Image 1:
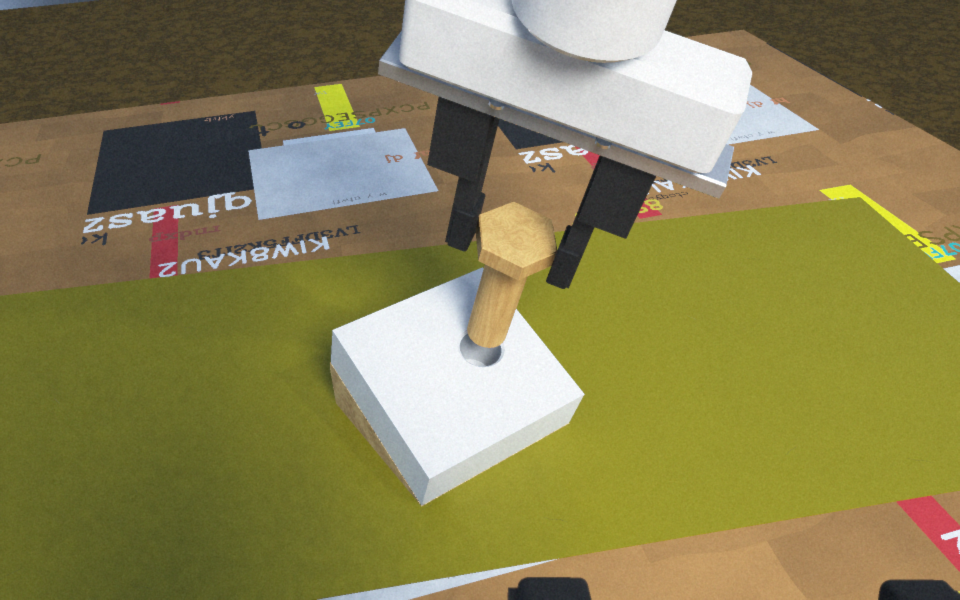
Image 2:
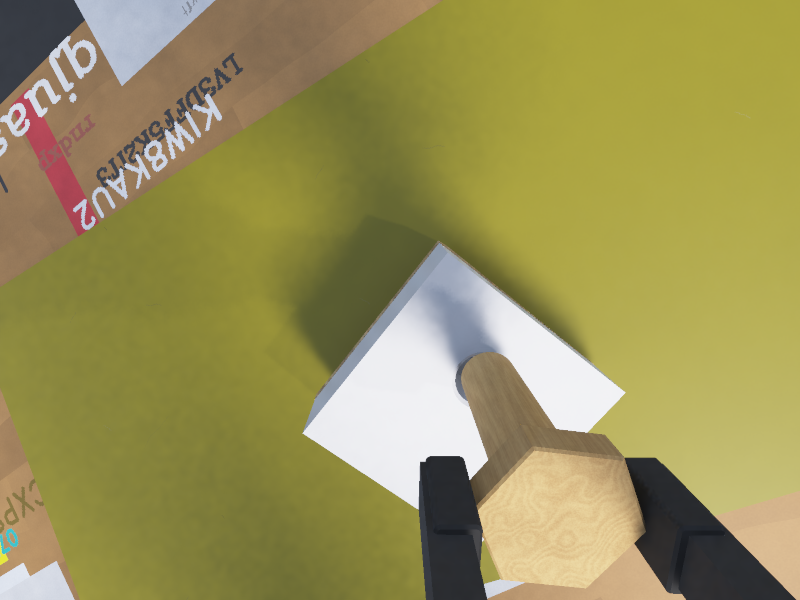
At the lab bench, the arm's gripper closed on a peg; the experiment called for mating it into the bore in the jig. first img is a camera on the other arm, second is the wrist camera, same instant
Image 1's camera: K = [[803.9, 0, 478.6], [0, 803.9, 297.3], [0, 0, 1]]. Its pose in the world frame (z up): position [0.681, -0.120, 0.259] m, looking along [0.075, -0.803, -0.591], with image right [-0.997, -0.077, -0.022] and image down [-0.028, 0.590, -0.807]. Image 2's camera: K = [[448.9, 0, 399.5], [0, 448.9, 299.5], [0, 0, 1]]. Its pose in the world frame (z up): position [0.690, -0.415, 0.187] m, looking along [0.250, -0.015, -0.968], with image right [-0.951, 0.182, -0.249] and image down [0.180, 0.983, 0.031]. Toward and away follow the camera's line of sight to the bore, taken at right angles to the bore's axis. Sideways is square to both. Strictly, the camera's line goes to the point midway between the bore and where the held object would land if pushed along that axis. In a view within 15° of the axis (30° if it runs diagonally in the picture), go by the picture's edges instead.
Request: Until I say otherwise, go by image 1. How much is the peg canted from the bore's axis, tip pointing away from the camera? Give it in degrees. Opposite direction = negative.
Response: 0.0
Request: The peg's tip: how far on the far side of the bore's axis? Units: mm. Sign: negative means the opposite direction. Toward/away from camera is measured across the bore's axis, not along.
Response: 4
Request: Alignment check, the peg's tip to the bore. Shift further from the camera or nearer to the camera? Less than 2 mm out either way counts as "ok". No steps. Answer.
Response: nearer
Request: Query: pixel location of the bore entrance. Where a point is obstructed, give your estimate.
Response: (481, 346)
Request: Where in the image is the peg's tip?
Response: (487, 331)
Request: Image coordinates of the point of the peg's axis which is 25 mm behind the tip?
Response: (498, 295)
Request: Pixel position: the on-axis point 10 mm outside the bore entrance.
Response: (485, 333)
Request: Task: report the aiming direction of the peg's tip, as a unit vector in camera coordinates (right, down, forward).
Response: [-0.17, 0.60, 0.78]
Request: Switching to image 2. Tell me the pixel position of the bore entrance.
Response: (483, 381)
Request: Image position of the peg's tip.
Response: (488, 377)
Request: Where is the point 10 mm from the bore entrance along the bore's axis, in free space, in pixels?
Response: (489, 394)
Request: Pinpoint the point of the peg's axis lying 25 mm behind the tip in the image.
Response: (508, 417)
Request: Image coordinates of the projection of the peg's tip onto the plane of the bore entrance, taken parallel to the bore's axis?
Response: (484, 369)
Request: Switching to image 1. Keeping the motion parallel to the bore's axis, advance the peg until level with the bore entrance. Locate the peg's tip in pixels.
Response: (484, 339)
